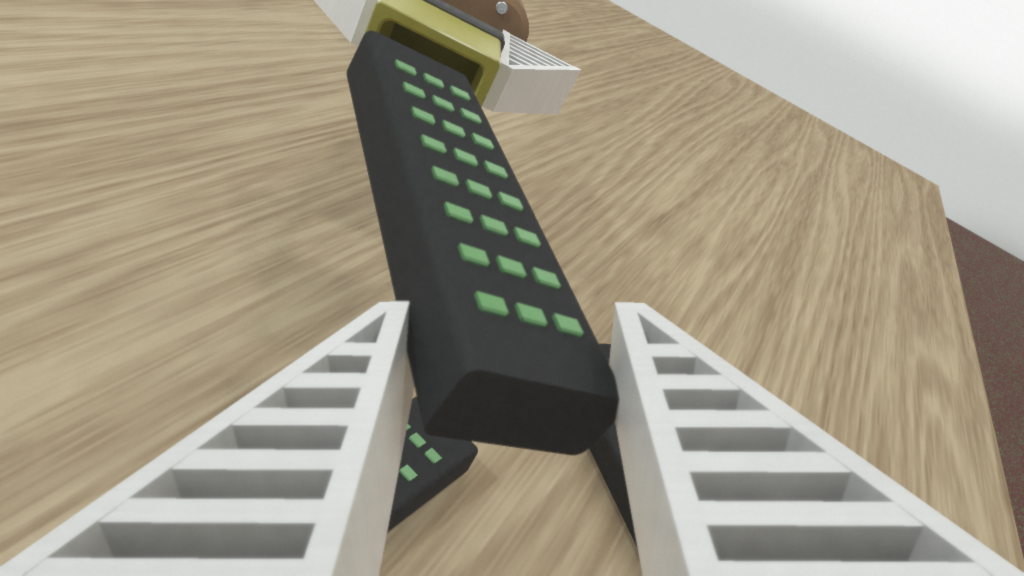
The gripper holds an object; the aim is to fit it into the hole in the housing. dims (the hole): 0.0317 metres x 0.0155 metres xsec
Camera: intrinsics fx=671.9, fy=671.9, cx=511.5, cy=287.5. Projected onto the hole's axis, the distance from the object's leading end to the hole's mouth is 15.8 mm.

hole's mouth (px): (425, 68)
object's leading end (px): (408, 77)
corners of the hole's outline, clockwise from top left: (384, 17), (486, 68), (464, 115), (365, 68)
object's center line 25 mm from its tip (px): (424, 122)
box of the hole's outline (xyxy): [365, 17, 486, 115]
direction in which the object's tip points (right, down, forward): [-0.27, -0.66, 0.70]
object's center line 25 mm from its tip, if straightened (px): (395, 97)
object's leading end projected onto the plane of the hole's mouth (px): (415, 66)

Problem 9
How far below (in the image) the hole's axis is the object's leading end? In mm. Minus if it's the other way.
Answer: -1

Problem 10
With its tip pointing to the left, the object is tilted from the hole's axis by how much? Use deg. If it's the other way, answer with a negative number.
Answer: 15

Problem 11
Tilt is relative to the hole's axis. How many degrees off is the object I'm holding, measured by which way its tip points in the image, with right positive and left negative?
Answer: -15°

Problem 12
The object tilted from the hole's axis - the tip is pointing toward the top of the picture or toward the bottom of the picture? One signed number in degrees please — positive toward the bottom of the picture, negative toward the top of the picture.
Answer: -15

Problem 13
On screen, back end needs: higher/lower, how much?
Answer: Higher, 15°

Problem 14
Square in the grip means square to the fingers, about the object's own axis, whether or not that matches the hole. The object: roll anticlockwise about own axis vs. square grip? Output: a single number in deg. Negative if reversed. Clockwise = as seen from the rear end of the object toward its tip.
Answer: -33

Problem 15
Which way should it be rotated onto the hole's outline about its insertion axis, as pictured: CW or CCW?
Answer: CCW
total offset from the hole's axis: 3 mm
